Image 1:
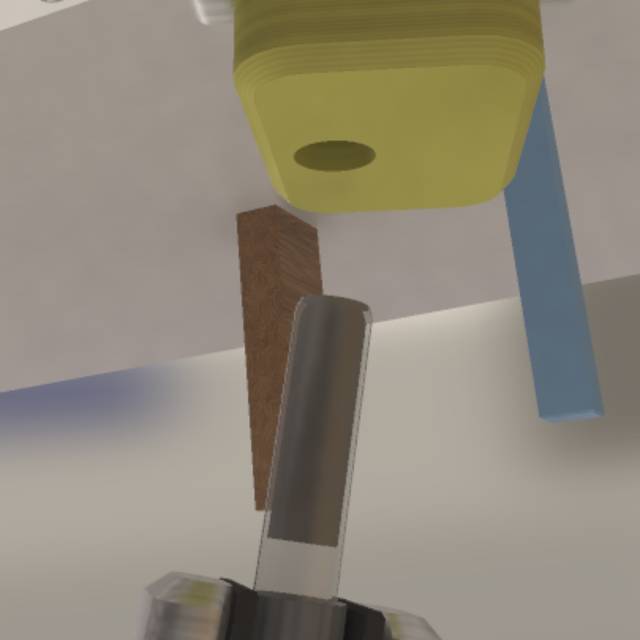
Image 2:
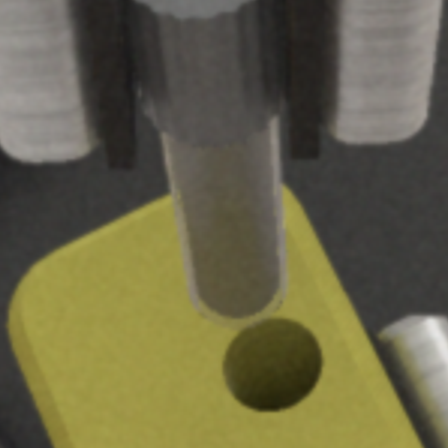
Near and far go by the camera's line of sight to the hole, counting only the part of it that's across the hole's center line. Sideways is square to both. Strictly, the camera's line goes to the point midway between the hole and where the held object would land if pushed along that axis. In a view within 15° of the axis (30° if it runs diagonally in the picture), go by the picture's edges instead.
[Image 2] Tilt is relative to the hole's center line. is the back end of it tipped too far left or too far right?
right
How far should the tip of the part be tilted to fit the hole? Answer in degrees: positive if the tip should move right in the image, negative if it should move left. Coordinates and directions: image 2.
+9°
